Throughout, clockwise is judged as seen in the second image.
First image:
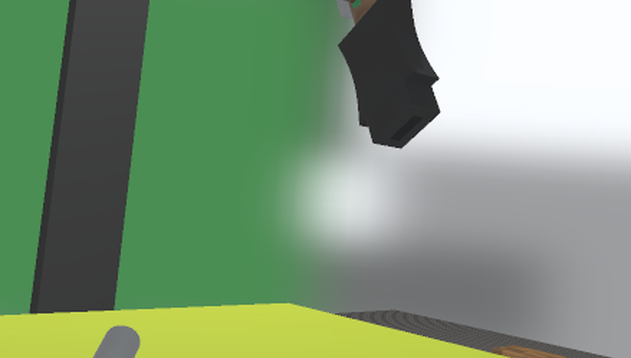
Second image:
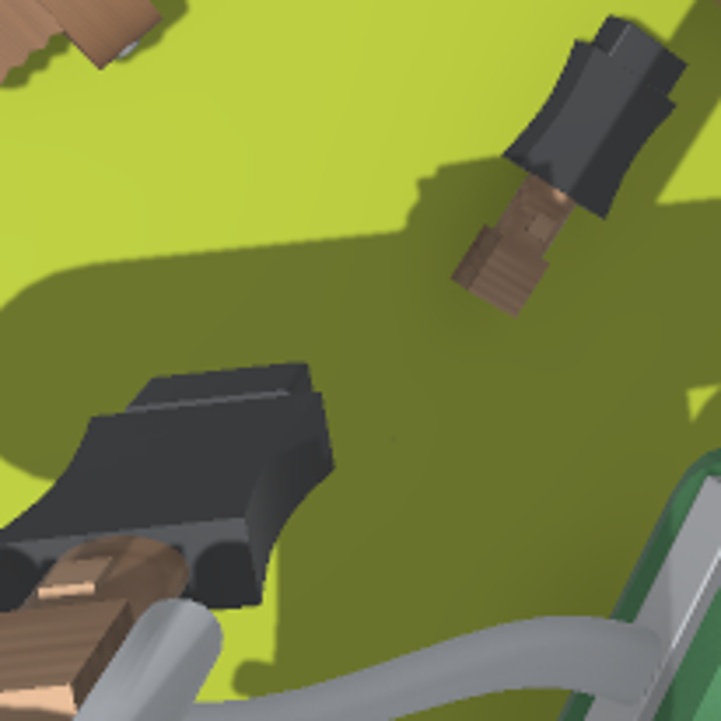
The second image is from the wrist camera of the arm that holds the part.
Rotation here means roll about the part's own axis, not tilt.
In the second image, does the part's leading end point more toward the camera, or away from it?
away

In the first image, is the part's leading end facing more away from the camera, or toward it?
toward

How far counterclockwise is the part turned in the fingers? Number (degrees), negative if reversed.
6

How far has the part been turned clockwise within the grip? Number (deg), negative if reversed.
-6
